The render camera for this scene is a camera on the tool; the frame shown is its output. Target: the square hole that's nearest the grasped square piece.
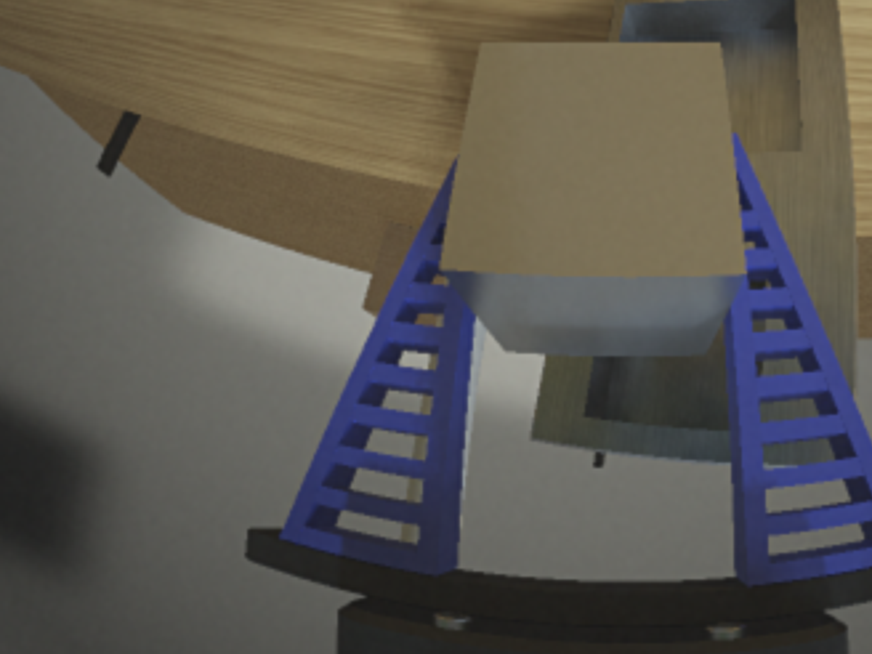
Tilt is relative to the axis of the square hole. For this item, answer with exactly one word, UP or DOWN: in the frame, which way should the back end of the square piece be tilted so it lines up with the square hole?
DOWN
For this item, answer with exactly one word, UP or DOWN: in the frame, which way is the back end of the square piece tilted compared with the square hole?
UP
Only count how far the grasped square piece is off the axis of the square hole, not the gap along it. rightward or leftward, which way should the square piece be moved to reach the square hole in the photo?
rightward
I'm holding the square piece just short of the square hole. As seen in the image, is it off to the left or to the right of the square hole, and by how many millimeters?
To the left, 9.4 mm
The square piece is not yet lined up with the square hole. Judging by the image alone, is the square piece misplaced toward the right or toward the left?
Toward the left
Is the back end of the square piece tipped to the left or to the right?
right
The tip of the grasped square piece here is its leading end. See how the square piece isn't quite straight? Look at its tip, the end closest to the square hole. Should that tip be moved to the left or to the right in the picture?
Right
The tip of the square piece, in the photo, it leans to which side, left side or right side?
left
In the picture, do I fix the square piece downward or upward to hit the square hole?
Fix it downward in the picture.
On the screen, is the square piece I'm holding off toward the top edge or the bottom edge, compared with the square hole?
top
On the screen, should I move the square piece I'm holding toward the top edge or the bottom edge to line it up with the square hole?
bottom
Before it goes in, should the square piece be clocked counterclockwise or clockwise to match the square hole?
clockwise
